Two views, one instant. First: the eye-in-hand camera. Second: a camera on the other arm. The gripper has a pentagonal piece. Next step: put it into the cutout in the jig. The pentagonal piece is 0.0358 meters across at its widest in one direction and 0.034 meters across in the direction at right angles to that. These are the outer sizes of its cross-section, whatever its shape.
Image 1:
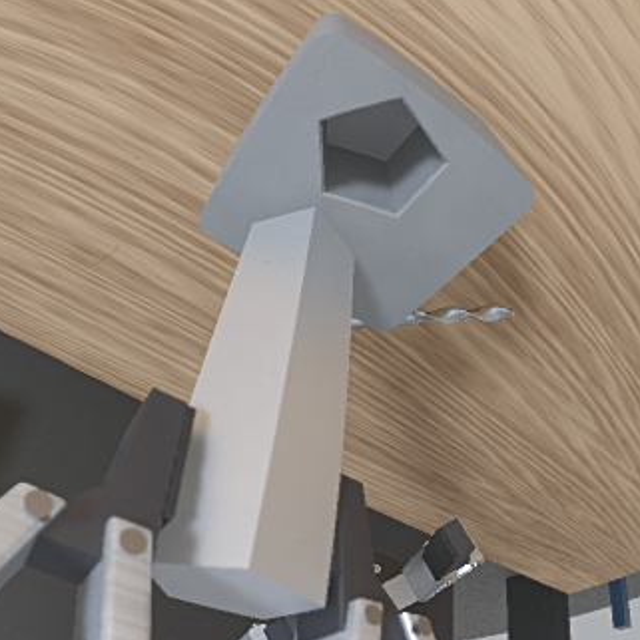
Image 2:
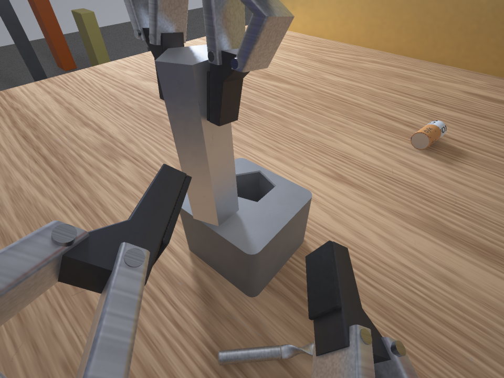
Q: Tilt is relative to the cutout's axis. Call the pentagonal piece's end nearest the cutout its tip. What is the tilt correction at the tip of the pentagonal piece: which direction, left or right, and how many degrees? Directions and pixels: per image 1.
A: Left, 2°

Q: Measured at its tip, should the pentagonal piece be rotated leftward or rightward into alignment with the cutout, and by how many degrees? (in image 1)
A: Leftward, 2°

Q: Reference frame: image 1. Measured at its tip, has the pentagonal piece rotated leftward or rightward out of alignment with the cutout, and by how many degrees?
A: Rightward, 2°

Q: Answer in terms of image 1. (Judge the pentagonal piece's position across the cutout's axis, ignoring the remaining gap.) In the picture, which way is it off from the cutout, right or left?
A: left

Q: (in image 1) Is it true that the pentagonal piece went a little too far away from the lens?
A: Yes
